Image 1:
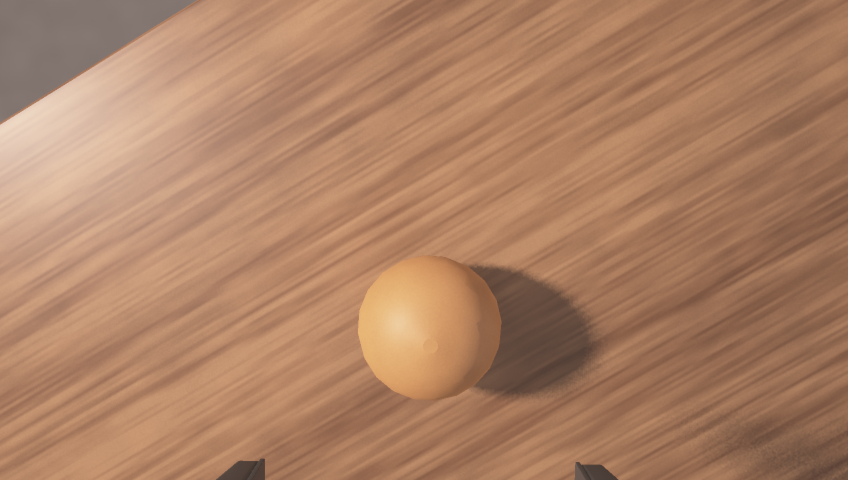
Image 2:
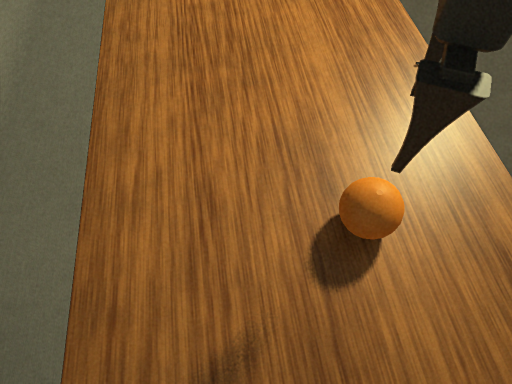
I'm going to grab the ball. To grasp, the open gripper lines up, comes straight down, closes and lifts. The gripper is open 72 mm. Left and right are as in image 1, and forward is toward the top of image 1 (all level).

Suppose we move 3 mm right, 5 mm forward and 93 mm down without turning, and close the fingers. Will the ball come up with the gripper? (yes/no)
no
